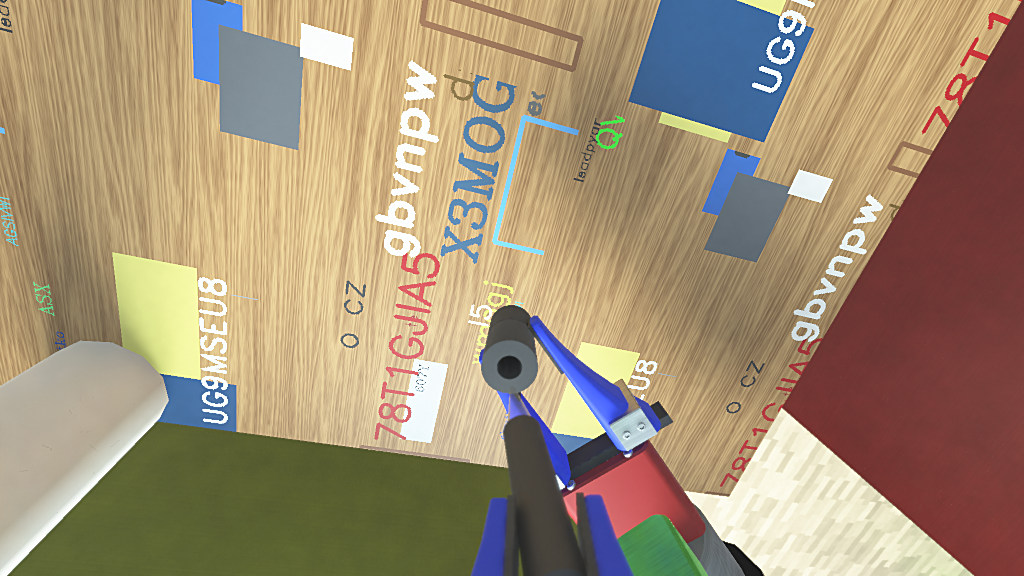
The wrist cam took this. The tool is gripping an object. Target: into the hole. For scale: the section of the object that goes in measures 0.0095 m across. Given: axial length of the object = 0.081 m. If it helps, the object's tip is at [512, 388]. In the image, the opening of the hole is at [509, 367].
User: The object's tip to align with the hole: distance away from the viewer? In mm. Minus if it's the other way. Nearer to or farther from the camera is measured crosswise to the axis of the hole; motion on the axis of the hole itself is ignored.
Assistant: -4
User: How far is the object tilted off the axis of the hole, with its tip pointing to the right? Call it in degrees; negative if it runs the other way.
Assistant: -6.8
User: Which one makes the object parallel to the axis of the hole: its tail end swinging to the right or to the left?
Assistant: Left
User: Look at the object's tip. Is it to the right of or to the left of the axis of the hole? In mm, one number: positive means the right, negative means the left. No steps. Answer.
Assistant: +1
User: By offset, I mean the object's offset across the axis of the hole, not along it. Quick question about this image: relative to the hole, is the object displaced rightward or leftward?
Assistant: It's displaced rightward.
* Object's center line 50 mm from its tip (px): [532, 478]
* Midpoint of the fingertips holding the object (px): [546, 515]
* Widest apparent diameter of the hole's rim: 26 px
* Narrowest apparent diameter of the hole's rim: 24 px
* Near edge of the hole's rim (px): [509, 355]
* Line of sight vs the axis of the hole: 24.5°
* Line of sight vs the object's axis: 27.8°
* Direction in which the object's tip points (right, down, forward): [-0.11, -0.21, 0.97]
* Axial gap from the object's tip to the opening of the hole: 11 mm
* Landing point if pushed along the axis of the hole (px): [512, 376]
